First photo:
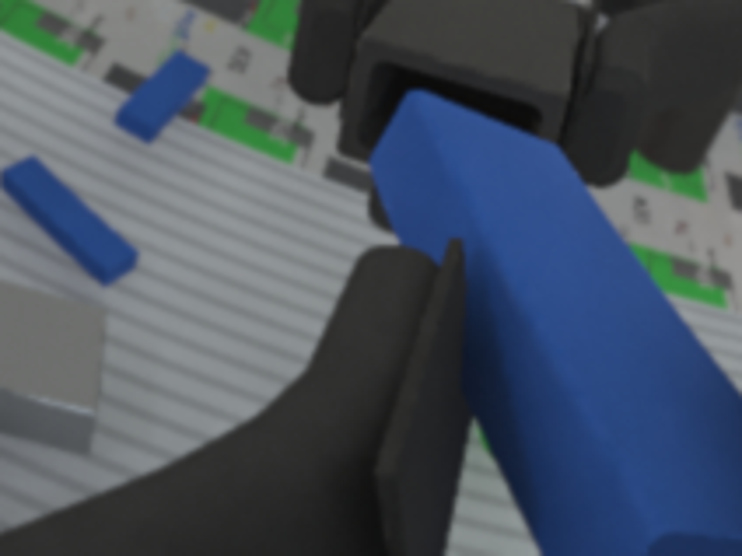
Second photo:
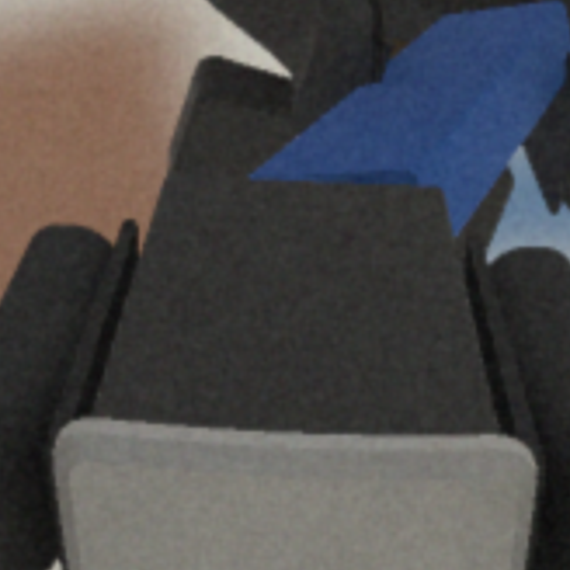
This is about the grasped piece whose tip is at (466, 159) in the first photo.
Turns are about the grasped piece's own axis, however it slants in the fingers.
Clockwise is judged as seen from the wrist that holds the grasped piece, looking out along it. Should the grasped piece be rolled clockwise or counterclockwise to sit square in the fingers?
counterclockwise
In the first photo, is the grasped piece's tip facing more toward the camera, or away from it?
away
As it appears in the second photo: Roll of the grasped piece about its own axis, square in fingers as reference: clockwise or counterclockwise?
counterclockwise
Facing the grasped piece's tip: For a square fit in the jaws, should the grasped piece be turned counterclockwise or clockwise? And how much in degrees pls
clockwise, 33°
